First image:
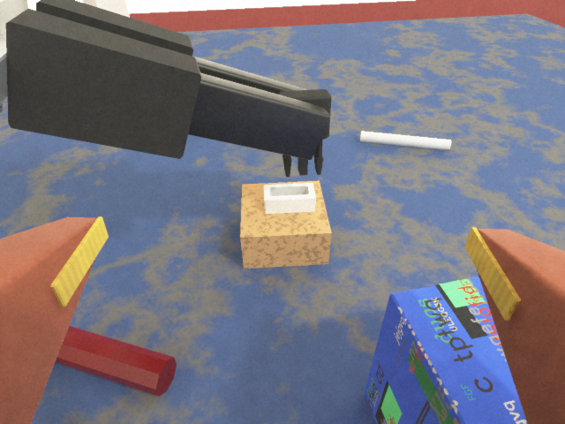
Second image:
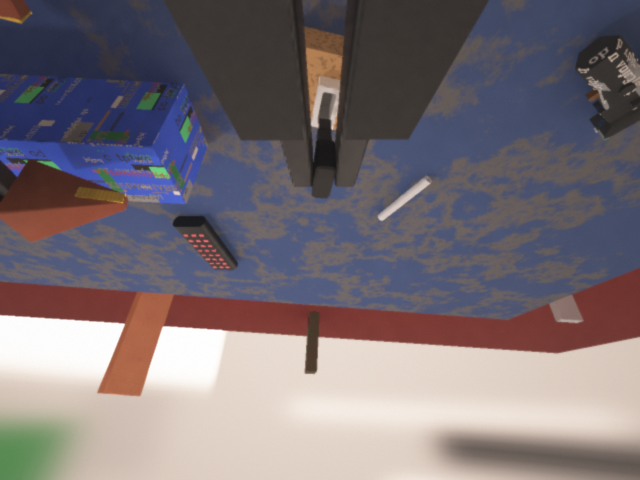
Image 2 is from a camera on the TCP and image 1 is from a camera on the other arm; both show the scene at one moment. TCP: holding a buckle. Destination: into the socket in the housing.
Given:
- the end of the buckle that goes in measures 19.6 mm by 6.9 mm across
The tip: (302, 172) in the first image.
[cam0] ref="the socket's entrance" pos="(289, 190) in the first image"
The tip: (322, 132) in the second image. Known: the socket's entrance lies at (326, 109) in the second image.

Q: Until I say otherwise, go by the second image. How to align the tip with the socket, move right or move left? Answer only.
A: right
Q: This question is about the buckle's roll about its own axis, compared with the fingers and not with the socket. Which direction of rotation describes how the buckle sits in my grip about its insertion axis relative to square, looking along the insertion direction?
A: Clockwise
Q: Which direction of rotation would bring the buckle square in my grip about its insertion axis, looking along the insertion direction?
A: Counterclockwise
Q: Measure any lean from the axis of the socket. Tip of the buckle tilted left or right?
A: Left
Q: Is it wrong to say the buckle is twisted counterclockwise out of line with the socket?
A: No
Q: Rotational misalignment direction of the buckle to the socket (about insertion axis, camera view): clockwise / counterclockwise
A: counterclockwise
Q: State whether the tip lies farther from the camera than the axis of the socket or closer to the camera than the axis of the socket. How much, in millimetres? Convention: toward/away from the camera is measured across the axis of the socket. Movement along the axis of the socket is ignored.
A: farther, 6.7 mm
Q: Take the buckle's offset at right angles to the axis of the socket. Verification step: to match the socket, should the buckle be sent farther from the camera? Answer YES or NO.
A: NO
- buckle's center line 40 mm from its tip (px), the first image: (304, 94)
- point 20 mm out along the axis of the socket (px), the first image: (289, 158)
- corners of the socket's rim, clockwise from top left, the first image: (269, 187), (307, 185), (309, 194), (269, 196)
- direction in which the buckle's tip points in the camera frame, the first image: [0.01, 0.80, 0.61]
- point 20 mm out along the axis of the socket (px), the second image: (324, 132)
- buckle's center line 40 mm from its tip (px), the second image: (323, 183)
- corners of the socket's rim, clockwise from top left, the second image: (323, 91), (336, 94), (328, 125), (316, 123)
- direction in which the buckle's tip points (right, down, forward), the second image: [0.00, -0.86, 0.51]
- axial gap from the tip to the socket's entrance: 11.3 mm
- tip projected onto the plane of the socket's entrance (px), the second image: (323, 119)
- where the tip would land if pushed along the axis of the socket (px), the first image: (302, 190)
